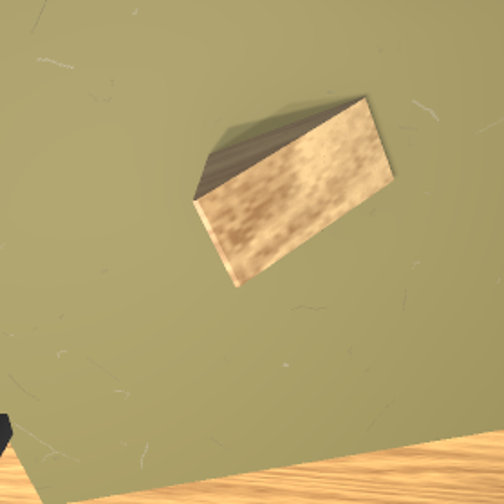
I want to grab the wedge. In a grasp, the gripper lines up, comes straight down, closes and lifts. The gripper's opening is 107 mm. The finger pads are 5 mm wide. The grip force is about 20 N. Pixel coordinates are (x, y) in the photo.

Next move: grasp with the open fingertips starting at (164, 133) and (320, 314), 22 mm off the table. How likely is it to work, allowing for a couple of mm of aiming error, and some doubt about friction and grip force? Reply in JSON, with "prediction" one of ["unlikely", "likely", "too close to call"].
{"prediction": "likely"}
